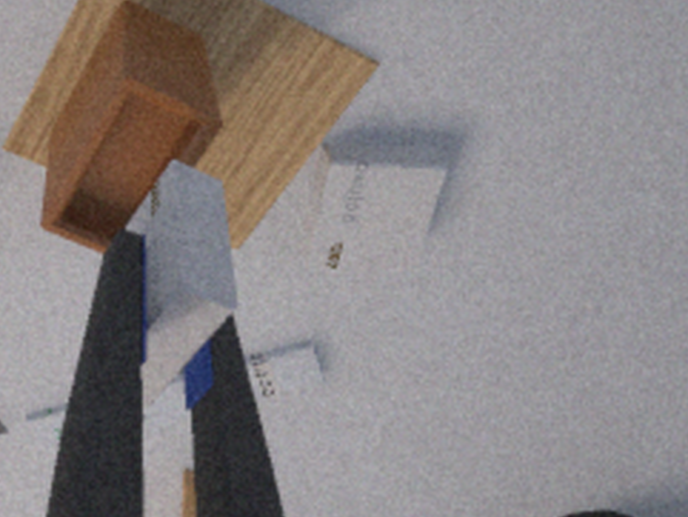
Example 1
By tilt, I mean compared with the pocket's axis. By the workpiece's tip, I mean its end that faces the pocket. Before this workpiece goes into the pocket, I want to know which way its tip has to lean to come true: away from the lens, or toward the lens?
Away from the lens
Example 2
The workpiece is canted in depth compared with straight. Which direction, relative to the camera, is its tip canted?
Toward the camera
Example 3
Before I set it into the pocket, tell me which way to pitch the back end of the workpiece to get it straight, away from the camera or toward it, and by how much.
Toward the camera by 4°
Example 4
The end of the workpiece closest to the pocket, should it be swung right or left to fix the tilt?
It should be swung left.
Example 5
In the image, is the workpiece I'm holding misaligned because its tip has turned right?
Yes
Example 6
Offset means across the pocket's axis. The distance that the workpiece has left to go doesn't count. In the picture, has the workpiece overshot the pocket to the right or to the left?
It has overshot to the right.
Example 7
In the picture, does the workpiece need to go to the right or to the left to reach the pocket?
It needs to go to the left.
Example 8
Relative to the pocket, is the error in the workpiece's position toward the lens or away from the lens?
Away from the lens
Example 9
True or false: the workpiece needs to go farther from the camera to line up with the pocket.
False
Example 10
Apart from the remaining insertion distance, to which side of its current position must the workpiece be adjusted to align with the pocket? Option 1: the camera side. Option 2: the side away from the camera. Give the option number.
1
